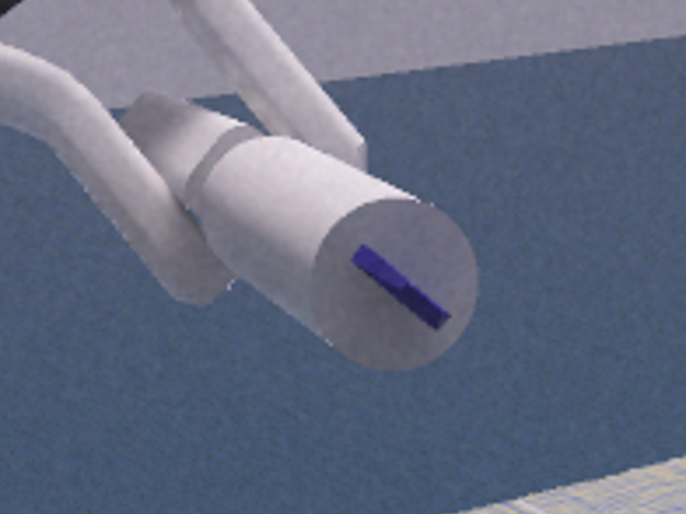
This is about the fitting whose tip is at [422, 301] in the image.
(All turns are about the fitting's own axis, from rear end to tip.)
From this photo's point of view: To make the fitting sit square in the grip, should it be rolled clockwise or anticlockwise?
clockwise

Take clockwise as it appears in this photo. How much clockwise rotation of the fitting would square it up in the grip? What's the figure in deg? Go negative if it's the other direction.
13
